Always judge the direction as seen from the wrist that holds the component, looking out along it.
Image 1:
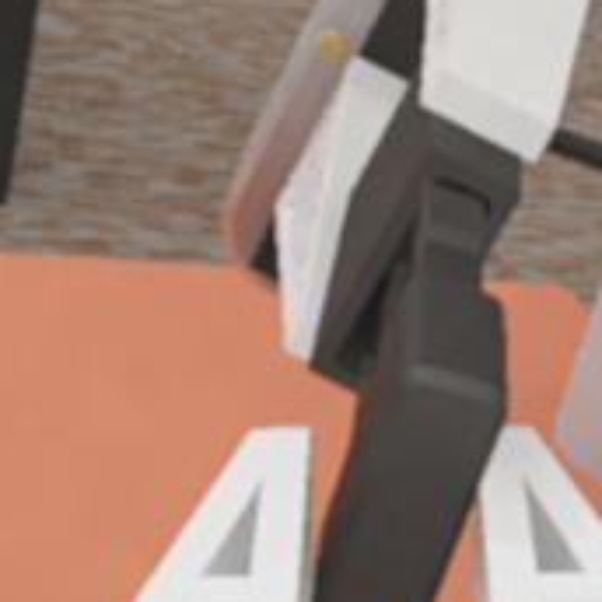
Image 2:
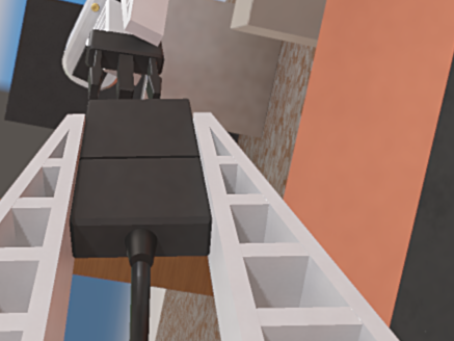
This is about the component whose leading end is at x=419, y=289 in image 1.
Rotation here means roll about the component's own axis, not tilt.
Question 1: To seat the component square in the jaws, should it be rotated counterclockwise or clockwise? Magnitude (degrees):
Counterclockwise, 18°

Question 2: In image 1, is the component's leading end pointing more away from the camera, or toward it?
Away

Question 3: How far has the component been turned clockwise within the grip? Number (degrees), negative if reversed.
18
